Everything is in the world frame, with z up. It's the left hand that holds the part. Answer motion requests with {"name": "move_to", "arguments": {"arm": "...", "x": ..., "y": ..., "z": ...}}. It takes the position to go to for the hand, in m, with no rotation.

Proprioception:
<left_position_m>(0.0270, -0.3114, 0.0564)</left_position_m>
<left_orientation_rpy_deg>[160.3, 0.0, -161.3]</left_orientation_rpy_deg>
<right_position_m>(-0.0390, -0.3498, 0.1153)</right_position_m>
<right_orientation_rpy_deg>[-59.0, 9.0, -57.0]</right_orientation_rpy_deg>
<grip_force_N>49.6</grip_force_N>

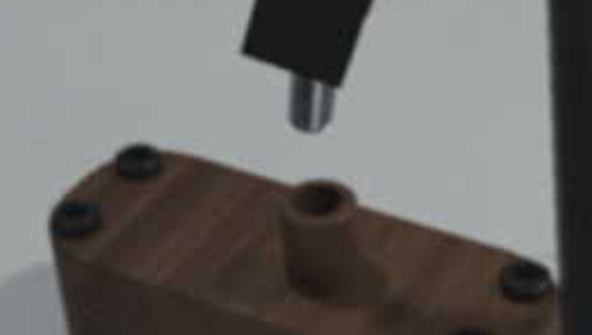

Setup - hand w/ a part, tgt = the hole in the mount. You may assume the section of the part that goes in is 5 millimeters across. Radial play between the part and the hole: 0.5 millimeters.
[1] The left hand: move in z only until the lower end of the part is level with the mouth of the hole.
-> {"name": "move_to", "arguments": {"arm": "left", "x": 0.0270, "y": -0.3114, "z": 0.0438}}
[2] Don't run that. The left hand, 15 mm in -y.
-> {"name": "move_to", "arguments": {"arm": "left", "x": 0.0270, "y": -0.3264, "z": 0.0564}}
